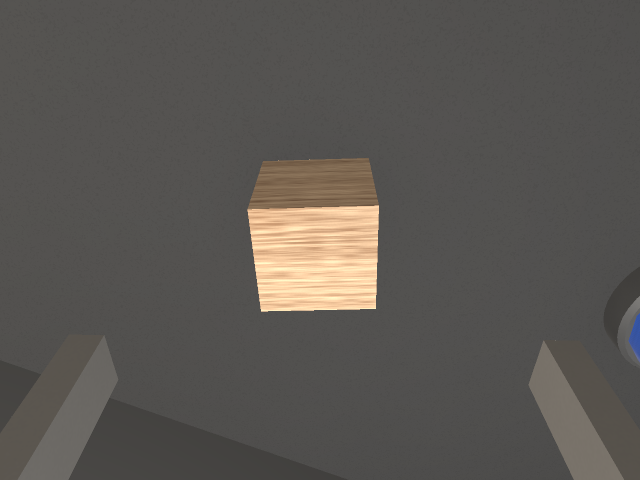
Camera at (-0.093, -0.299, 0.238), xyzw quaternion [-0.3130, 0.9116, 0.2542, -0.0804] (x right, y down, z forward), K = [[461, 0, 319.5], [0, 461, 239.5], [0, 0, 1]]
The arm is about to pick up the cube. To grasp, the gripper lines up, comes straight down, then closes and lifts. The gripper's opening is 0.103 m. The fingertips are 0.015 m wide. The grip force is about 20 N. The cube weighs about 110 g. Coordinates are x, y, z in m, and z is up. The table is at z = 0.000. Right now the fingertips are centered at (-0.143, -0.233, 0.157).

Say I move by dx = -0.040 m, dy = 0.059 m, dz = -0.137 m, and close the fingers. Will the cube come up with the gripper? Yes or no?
Yes
